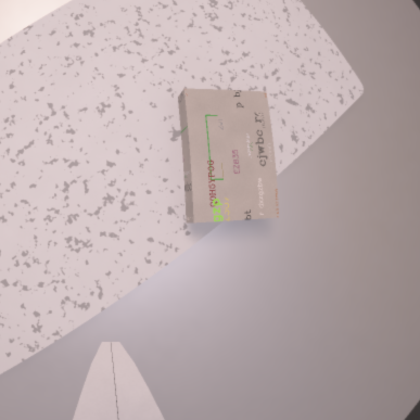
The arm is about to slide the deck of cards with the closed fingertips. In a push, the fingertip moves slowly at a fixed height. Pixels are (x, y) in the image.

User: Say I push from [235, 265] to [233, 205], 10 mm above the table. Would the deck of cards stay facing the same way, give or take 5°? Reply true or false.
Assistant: true
